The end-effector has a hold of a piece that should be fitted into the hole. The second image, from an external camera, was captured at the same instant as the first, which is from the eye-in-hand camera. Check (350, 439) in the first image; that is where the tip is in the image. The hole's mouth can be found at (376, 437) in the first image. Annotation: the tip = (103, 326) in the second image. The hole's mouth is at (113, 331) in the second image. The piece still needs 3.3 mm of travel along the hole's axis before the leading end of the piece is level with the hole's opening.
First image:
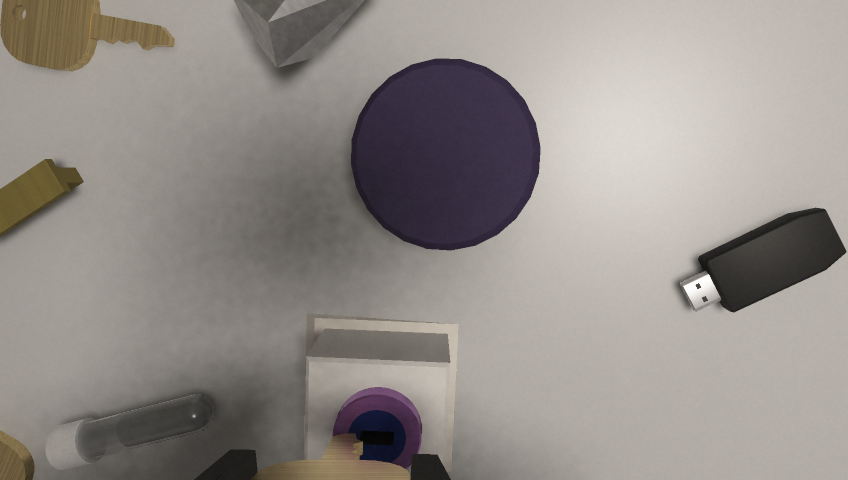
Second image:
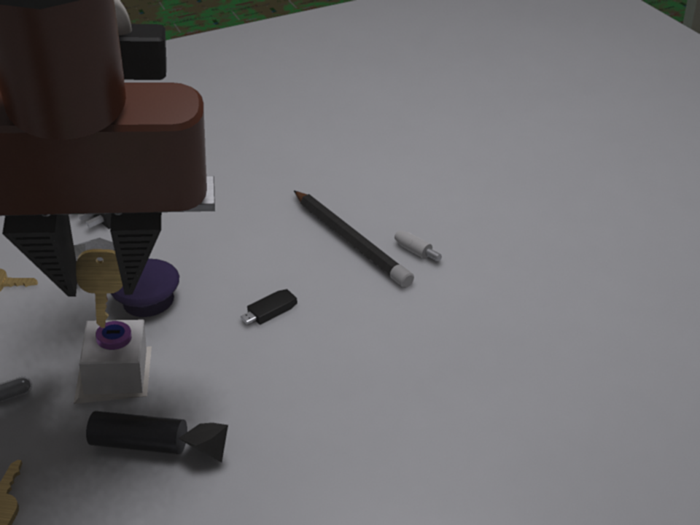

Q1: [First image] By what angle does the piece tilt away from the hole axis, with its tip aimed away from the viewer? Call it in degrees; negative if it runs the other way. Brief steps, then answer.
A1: If it were straight, the piece would be seen about 26° from end-on
It's seen about 15° from end-on
Its back end leans 26 - 15 = 11° toward the viewer, so its tip points away from the viewer
=> 11
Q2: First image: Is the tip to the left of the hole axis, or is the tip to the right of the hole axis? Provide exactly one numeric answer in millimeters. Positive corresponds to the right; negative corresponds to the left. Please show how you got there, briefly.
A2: Tip at (350, 439), hole at (376, 437)
Gap along the axis ≈ 3.3 mm
Pushed straight in, it lands at (352, 432)
Its miss has a component of 24.9 px to the left
Scale that way ≈ 4.5 px/mm
Offset = 24.9 / 4.5 = 5.5 mm
=> -5.5
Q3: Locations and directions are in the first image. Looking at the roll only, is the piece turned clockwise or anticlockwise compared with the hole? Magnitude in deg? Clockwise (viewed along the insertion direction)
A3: 1° anticlockwise
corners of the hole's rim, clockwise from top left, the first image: (360, 430), (394, 431), (393, 445), (359, 443)
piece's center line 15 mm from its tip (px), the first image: (343, 458)
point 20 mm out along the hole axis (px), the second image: (110, 305)
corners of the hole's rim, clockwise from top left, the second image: (106, 330), (120, 329), (119, 333), (106, 333)
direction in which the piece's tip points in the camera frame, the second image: [-0.08, 0.90, 0.44]
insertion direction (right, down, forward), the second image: [-0.07, 0.79, 0.61]
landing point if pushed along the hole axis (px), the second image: (103, 330)
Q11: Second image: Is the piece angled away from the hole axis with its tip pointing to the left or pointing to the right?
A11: left
